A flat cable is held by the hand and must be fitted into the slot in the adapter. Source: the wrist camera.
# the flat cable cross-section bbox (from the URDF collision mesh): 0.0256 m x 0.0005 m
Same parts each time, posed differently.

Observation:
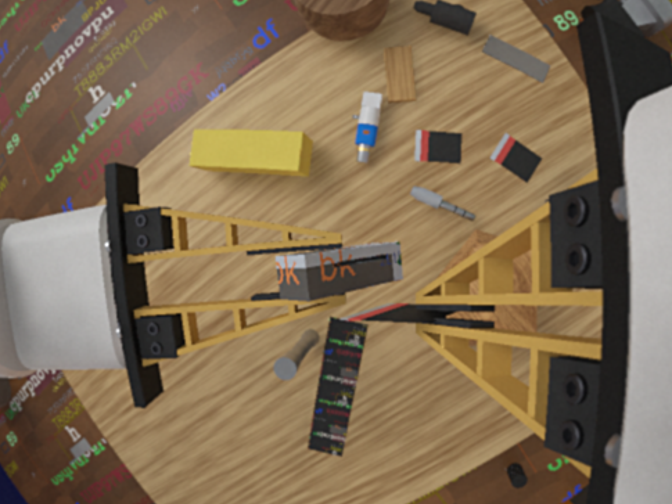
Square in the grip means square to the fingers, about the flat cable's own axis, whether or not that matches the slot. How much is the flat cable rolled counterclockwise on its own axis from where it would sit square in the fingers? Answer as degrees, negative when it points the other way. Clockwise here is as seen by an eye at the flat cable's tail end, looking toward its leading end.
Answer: +12
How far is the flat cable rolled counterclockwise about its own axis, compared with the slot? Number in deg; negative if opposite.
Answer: +1
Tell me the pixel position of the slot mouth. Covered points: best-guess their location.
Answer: [362, 260]
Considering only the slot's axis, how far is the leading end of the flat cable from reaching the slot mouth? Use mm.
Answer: 0.2 mm

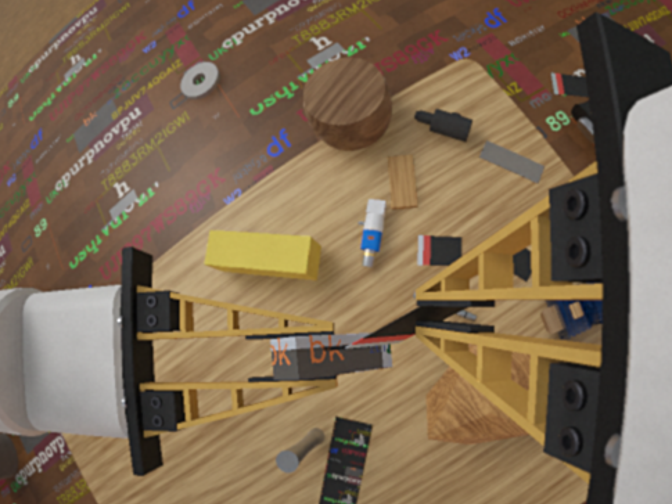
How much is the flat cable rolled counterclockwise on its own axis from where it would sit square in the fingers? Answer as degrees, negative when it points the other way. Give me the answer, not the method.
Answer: +1
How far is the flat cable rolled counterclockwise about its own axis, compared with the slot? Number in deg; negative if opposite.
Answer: 0
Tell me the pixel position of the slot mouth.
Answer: [351, 346]
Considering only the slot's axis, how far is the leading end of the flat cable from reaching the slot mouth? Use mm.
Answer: 11.8 mm

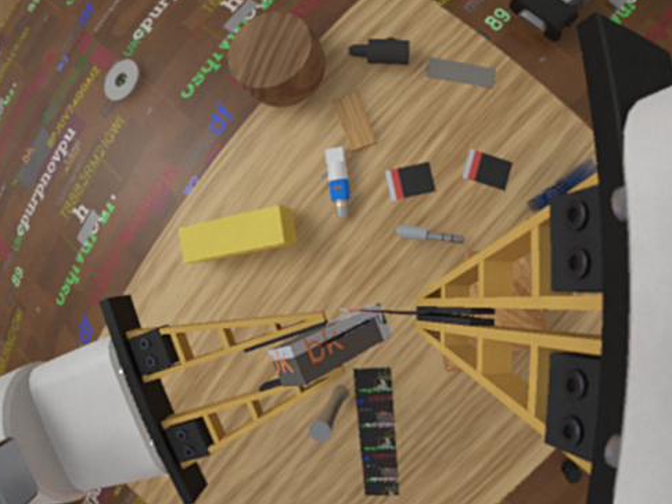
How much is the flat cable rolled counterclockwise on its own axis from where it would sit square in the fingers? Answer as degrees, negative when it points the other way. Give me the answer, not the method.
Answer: -4
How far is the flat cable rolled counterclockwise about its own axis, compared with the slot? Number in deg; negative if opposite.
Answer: -23
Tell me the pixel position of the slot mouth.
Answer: [346, 332]
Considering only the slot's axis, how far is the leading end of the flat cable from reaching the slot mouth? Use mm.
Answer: 12.7 mm

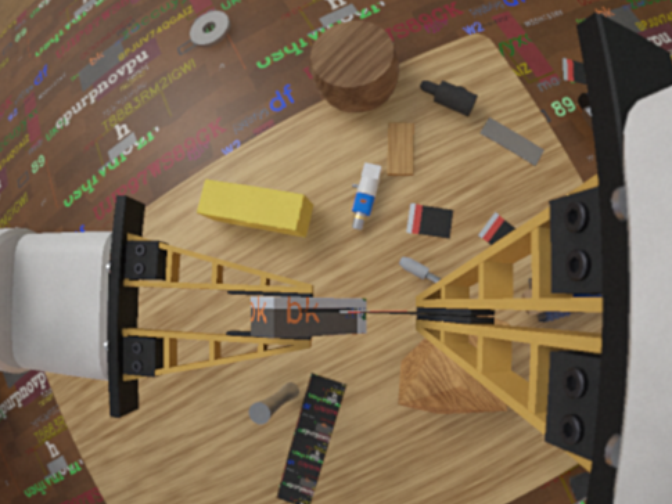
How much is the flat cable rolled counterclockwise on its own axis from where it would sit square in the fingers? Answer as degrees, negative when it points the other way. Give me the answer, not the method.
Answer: 0
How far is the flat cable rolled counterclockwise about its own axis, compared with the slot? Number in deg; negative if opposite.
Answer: 0
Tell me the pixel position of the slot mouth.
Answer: [327, 310]
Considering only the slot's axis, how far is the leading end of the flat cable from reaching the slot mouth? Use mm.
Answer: 21.1 mm

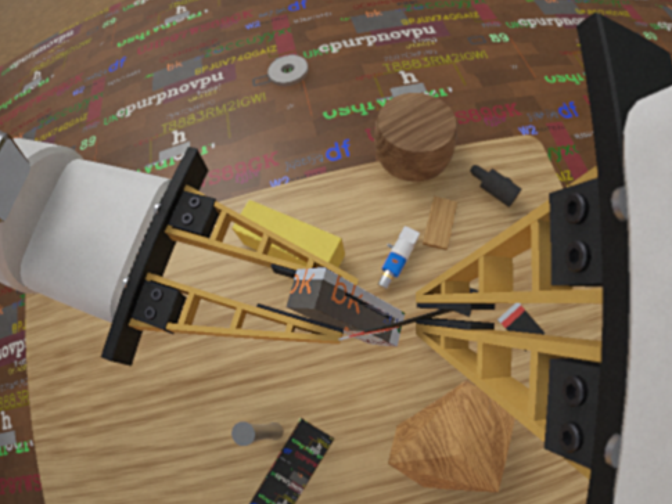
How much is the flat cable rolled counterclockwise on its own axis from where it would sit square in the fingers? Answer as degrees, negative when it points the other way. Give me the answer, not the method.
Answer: +2
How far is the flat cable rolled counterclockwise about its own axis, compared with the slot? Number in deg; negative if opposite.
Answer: +23
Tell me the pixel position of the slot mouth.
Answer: [369, 306]
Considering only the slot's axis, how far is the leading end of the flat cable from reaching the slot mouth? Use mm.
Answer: 7.8 mm

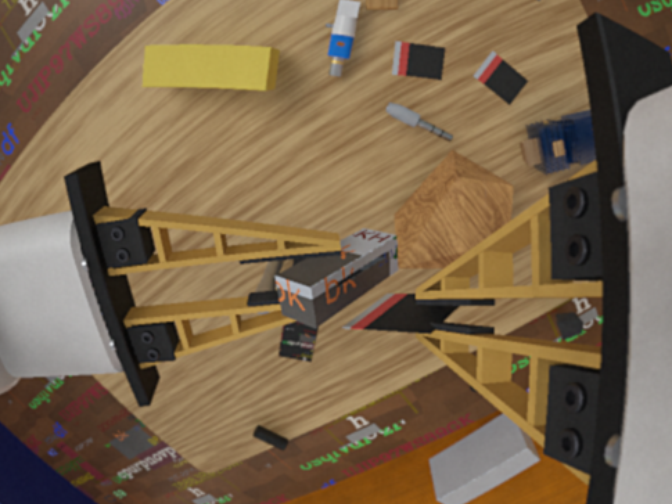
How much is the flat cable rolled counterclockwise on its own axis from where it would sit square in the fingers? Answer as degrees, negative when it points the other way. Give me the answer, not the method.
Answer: +28
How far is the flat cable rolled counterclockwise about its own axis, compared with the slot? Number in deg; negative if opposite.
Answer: +2
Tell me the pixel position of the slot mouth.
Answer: [362, 269]
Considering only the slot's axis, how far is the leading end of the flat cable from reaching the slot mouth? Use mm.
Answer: 1.3 mm

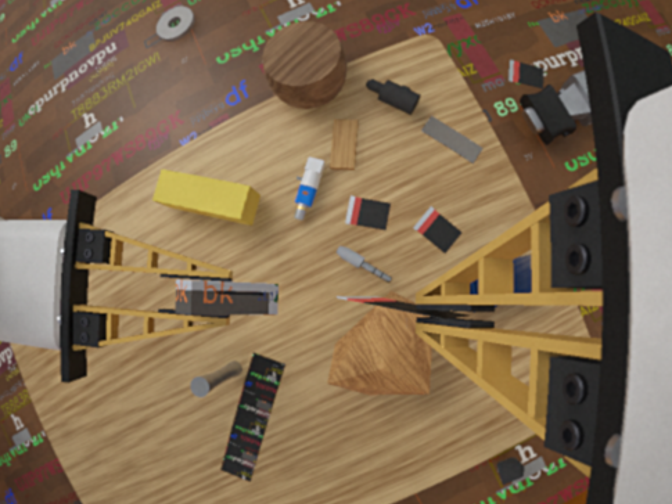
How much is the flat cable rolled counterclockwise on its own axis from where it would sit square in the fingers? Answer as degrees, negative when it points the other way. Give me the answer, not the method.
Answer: +1
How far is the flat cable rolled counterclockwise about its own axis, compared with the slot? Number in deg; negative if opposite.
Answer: 0
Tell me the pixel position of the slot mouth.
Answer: [240, 293]
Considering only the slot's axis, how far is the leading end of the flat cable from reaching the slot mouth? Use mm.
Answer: 69.0 mm

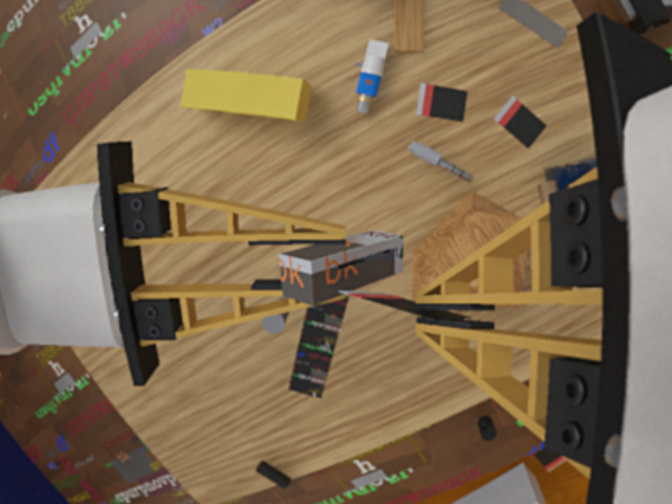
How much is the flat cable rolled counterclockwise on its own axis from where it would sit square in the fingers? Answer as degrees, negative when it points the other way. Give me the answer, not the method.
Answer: 0
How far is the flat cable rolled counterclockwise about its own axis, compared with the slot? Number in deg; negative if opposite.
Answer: -17
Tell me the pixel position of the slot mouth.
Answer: [365, 259]
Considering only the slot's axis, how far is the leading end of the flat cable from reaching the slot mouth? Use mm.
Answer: 1.7 mm
